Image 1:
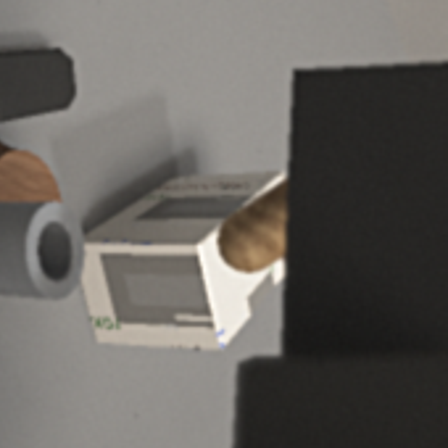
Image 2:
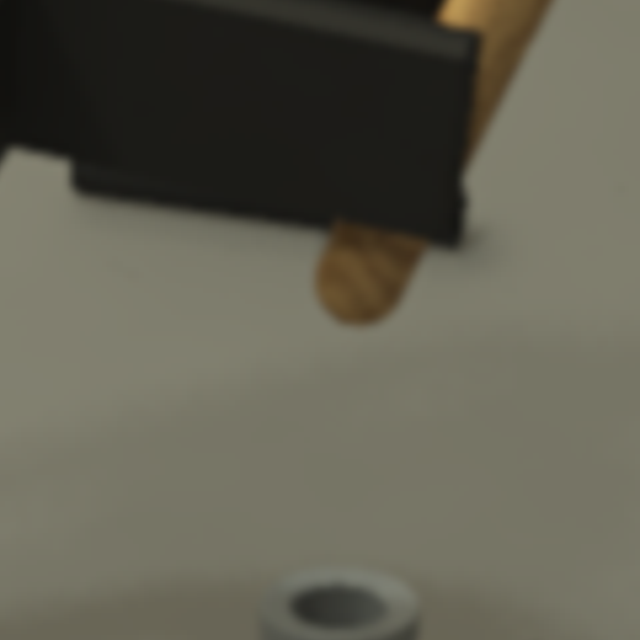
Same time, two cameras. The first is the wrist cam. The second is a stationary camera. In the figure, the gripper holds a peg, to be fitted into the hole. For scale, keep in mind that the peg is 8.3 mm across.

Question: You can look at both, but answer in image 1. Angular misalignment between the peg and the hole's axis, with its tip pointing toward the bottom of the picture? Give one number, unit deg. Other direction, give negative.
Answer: 29
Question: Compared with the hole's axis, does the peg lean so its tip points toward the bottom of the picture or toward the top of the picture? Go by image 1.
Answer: Down
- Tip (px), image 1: (225, 257)
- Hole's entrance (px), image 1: (57, 251)
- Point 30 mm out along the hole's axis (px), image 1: (243, 252)
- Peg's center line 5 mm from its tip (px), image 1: (254, 238)
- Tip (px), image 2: (339, 321)
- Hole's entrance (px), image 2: (339, 604)
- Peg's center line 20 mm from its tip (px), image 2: (441, 118)
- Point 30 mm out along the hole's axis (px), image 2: (346, 293)
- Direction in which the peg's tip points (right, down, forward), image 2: [-0.45, 0.89, -0.04]
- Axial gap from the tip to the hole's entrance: 27 mm
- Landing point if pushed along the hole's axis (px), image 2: (332, 604)
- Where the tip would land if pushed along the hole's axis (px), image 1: (56, 254)
